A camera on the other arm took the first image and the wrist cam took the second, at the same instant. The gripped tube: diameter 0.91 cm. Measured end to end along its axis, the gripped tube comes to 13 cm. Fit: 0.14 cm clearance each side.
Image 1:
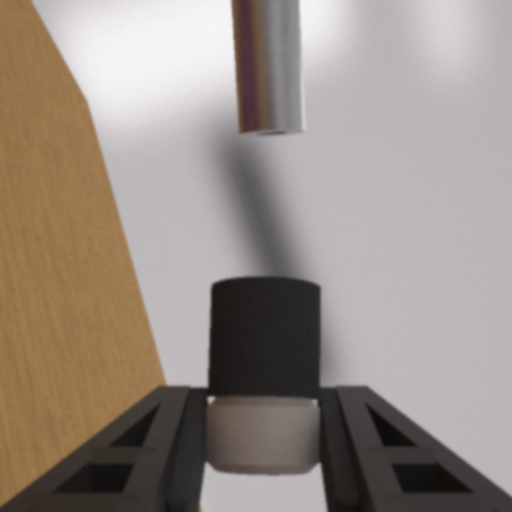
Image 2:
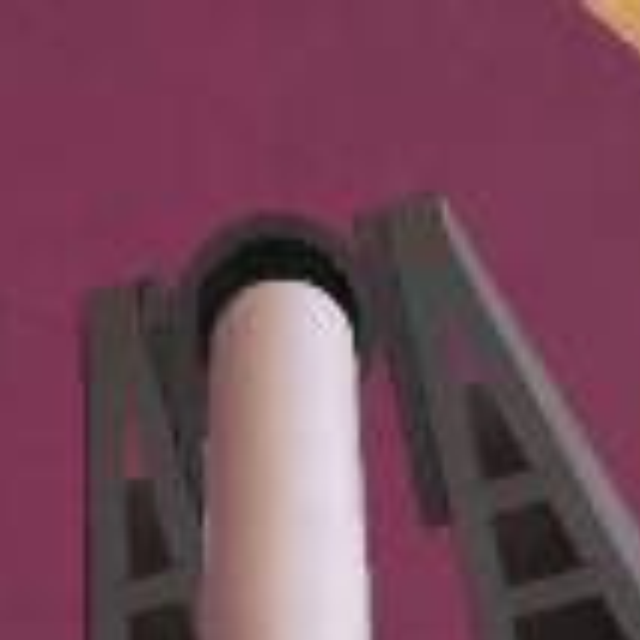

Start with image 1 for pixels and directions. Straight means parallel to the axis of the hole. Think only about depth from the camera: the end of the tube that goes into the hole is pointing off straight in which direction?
Away from the camera
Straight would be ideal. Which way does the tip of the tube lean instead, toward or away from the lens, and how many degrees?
Away from the lens, 20°
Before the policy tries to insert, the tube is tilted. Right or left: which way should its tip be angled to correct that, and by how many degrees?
Left, 5 degrees
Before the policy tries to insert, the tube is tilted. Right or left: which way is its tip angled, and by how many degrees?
Right, 5 degrees
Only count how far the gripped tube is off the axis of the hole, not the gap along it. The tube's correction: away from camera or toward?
Away from the camera.
